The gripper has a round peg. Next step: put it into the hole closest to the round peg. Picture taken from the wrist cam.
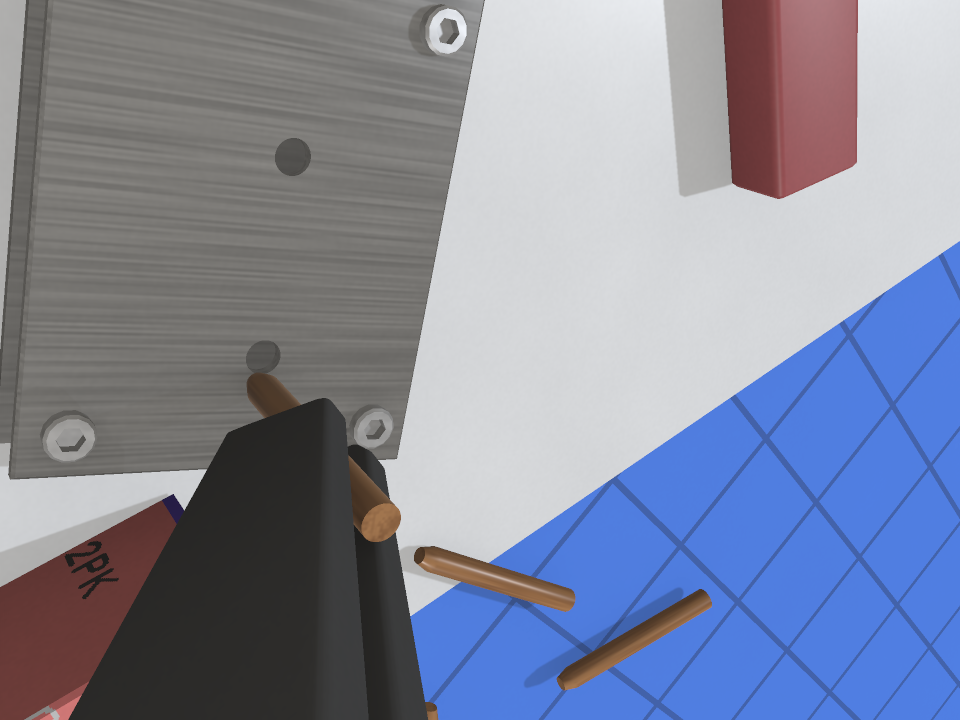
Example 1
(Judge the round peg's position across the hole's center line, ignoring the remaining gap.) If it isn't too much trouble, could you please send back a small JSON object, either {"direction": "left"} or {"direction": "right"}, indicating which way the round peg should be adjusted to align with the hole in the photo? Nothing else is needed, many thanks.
{"direction": "right"}
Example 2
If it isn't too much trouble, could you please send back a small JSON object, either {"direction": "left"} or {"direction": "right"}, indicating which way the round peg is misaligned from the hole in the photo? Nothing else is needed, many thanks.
{"direction": "left"}
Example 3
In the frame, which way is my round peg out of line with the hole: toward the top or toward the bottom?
bottom
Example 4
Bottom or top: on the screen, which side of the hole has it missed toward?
bottom
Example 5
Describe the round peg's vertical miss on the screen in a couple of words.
Too far down
